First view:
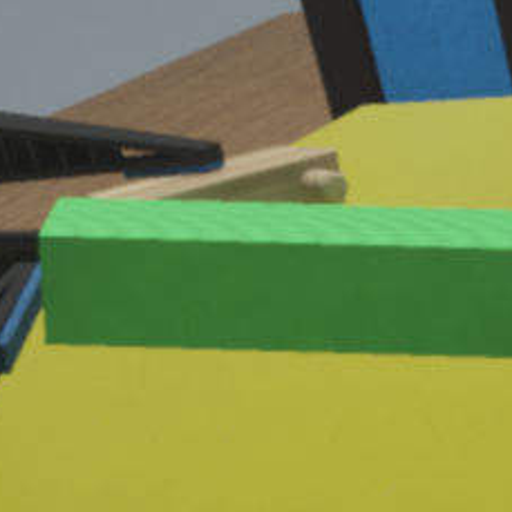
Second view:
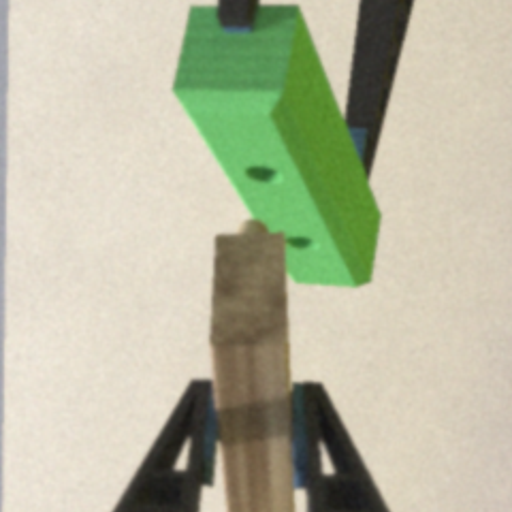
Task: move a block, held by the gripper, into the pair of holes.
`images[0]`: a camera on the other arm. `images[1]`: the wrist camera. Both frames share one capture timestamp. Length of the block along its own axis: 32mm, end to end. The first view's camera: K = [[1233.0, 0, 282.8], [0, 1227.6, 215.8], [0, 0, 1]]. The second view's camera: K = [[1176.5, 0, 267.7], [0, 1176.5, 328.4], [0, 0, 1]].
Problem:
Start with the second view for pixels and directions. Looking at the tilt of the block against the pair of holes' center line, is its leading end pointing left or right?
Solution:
left
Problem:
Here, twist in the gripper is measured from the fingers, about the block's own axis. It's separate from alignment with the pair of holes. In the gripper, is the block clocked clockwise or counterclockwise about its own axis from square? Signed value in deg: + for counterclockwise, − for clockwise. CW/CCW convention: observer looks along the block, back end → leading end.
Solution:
4
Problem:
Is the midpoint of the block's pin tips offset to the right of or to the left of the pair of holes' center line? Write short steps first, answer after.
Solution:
Leading end at [257, 298], pair of holes at [284, 211]
Gap along the axis ≈ 17.4 mm
Pushed straight in, it lands at [275, 196]
Its miss has a component of 10.7 px left
Scale that way ≈ 6.22 px/mm
Offset = 10.7 / 6.22 = 1.7 mm
=> left
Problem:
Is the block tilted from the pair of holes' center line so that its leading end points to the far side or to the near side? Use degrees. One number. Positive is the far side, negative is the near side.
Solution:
32
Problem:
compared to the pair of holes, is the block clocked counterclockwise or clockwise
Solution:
clockwise
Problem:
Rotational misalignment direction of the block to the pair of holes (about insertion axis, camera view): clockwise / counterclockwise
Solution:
clockwise
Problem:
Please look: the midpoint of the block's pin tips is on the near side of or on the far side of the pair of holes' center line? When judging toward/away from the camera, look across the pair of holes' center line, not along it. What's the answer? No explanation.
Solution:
near side
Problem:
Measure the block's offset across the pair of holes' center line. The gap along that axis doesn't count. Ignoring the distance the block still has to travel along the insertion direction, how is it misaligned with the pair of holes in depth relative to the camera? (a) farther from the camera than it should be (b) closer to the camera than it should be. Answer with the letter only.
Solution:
b
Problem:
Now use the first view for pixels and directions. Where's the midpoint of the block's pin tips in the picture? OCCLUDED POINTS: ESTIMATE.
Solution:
[266, 206]
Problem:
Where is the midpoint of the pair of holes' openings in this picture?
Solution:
[300, 250]
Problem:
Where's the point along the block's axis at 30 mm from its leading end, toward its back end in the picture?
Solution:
[192, 196]
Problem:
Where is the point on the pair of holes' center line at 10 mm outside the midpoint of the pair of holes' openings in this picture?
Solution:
[301, 224]
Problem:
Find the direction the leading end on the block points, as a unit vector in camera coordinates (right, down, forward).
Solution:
[0.45, 0.07, -0.89]
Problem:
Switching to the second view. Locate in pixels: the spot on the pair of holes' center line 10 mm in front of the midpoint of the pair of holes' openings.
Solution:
[273, 268]
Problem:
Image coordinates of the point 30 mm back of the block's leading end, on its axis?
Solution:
[255, 439]
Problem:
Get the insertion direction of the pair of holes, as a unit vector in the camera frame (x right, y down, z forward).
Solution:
[0.17, -0.94, 0.30]
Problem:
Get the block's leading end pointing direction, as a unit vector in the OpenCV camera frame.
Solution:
[0.00, -0.65, 0.76]
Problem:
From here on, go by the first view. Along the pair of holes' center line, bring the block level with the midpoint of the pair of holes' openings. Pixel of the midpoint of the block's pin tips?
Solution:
[262, 250]
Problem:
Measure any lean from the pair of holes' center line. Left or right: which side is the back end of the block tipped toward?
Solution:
Left
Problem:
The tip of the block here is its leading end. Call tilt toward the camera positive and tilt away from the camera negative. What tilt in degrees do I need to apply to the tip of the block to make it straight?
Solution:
-19°
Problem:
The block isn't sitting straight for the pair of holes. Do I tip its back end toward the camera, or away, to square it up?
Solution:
Toward
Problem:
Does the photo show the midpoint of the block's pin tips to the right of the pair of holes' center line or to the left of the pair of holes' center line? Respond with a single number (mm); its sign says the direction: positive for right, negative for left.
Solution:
-5.5
